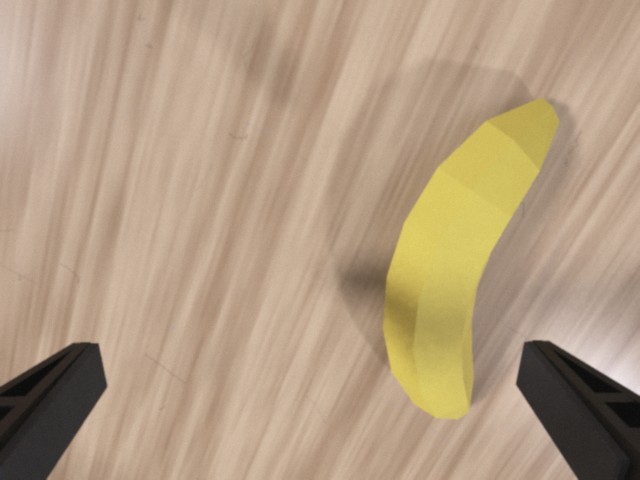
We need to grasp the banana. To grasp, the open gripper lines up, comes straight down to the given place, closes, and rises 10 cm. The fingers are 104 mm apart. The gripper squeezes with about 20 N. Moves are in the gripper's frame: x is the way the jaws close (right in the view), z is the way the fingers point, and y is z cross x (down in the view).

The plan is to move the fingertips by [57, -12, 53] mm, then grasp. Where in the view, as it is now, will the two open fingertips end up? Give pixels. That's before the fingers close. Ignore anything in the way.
[327, 242] and [618, 241]

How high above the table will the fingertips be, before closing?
10 mm

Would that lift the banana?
Yes
